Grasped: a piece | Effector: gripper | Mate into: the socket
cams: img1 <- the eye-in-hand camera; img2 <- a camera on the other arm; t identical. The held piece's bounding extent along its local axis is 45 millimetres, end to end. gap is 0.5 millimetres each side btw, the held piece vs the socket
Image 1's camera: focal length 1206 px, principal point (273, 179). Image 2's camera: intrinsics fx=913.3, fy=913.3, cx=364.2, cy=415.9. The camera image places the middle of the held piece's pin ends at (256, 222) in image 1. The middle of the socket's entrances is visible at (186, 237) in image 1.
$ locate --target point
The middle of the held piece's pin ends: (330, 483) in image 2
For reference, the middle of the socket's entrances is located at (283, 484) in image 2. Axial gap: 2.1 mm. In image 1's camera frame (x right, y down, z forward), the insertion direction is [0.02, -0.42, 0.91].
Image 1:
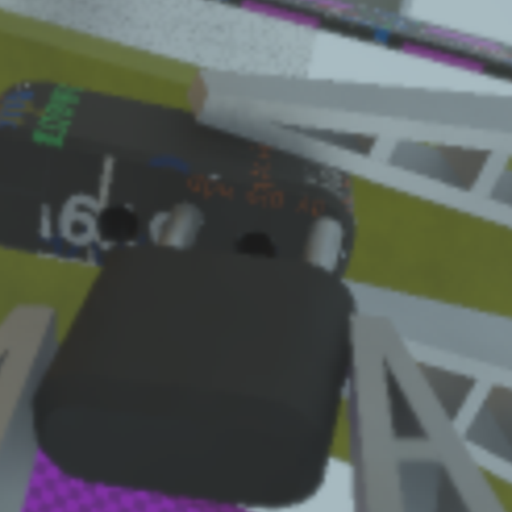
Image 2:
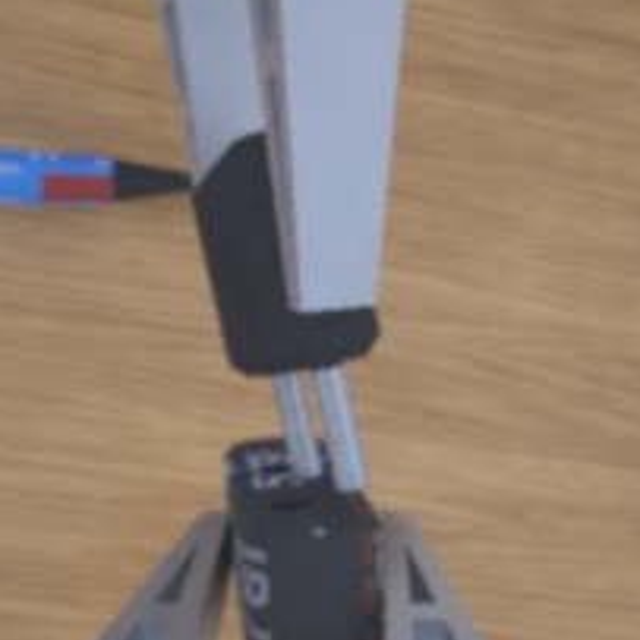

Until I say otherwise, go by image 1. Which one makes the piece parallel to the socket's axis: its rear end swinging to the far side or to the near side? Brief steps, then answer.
If it were straight, the piece would be seen about 27° from end-on
It's seen about 35° from end-on
Its rear end leans 35 - 27 = 8° to the far side, so its tip points to the near side
Answer: near side
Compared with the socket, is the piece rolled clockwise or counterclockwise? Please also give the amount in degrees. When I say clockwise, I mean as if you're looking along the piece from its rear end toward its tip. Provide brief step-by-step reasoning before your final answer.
Across its tip, its midline runs from (172, 212) to (342, 231)
Matched to the socket, that would run from (173, 199) to (340, 245)
So it's rolled about 11° counterclockwise
Answer: 11° counterclockwise
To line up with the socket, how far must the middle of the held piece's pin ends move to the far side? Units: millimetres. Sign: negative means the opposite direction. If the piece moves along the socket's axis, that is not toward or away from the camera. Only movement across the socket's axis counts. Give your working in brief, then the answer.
Image 1: tip at (256, 222), socket at (186, 237)
Image 2: tip at (330, 483), socket at (283, 484)
Let g be the gap along the axis, d the offset away from image 1's camera, and s the offset to the right in image 1
s ≈ 9.1 mm
In image 1 it looks -3.7 mm out along the axis: 0.47 g + 0.88 d - 0.05 s = -3.7
In image 2 it looks -0.3 mm out along the axis: 0.96 g - 0.05 d - 0.28 s = -0.3
Solving: g = 2.1 mm, d = -4.8 mm
Answer: 4.8
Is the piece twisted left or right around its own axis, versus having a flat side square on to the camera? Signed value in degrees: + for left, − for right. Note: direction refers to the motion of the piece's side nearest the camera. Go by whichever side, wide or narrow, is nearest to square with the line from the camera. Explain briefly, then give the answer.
Across its tip, its midline runs from (172, 212) to (342, 231)
Square to the camera, that would run from (174, 192) to (337, 252)
So it's rolled about 17° left
Answer: 17
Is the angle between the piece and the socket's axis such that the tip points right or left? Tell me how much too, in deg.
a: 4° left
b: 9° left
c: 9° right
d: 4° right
c
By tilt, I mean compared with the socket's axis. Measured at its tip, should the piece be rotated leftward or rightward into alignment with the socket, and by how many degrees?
Leftward, 9°
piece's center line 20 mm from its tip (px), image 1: (223, 312)
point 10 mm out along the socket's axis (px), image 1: (179, 274)
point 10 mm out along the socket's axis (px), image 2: (279, 417)
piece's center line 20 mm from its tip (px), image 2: (297, 339)
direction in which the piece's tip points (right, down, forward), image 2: [0.21, 0.97, 0.10]
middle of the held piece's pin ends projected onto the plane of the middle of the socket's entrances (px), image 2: (330, 498)
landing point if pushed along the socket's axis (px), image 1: (256, 215)
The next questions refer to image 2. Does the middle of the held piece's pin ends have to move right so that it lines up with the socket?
no
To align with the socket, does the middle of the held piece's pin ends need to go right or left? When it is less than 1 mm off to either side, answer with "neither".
left
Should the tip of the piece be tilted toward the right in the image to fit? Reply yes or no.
no
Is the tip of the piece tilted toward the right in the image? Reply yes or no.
yes
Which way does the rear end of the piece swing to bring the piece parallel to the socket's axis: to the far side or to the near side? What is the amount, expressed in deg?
7° to the near side
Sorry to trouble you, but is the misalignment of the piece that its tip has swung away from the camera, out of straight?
No
